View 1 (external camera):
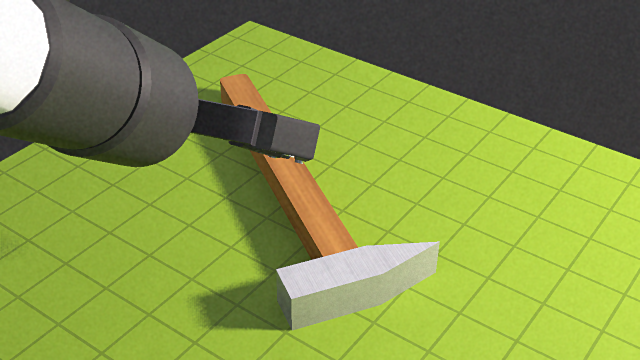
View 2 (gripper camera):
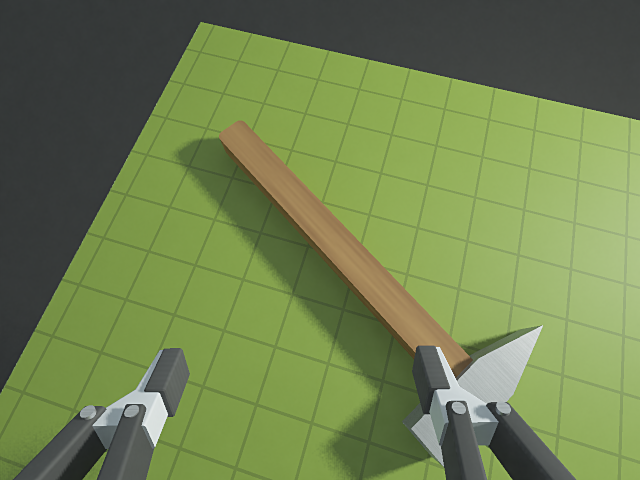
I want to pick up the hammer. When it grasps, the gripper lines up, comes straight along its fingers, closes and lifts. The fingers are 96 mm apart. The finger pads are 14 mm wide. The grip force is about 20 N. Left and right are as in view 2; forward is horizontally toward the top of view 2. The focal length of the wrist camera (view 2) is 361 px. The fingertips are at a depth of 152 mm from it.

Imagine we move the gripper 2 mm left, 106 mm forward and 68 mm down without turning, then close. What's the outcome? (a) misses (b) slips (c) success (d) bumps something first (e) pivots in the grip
b

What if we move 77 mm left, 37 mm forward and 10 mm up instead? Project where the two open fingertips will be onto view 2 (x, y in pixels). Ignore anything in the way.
(10, 271) and (232, 268)

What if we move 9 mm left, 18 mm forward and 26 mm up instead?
(143, 309) and (402, 306)
